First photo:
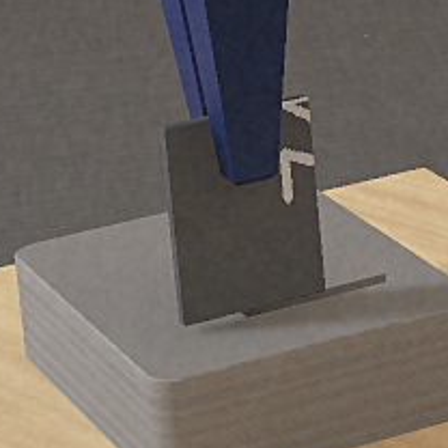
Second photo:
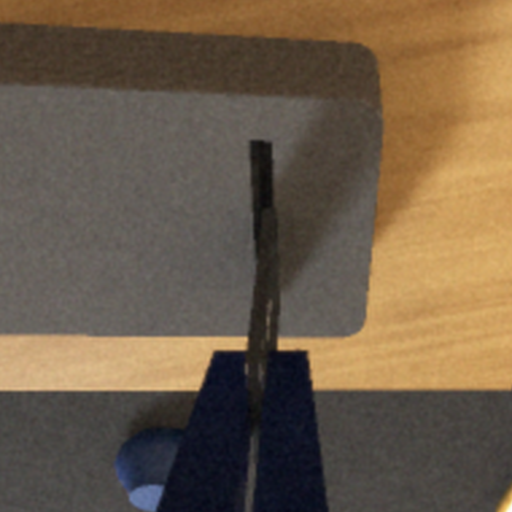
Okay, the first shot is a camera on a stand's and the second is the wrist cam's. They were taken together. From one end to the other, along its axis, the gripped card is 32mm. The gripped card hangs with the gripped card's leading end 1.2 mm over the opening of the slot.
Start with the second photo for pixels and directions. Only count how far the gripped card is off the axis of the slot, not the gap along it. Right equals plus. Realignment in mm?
-3 mm
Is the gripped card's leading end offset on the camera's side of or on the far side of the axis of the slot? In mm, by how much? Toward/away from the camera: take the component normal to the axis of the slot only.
11 mm to the far side
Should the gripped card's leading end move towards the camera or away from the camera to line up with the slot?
Towards
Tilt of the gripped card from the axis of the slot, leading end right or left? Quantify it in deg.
0°
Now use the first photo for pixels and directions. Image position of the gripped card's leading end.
(253, 307)
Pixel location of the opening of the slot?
(317, 295)
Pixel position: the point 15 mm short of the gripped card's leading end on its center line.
(244, 215)
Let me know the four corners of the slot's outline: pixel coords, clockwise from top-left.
(238, 310), (385, 273), (394, 279), (247, 317)
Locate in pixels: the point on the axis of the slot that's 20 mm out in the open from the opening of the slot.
(305, 174)
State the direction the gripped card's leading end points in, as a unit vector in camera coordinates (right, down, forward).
[0.07, 0.98, 0.18]
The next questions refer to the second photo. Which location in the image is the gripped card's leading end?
(272, 259)
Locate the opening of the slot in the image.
(263, 204)
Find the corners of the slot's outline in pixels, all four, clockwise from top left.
(248, 140), (272, 141), (275, 260), (254, 259)
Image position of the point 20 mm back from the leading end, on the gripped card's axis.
(263, 350)
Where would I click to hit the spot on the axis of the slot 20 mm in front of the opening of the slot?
(252, 293)
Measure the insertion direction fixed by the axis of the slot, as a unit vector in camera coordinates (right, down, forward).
[-0.07, -0.65, 0.76]
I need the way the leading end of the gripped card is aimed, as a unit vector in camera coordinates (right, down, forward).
[-0.07, -0.65, 0.76]
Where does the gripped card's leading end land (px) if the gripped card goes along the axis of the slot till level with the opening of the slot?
(272, 254)
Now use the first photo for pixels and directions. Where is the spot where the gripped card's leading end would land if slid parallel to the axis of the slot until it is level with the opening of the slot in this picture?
(254, 314)
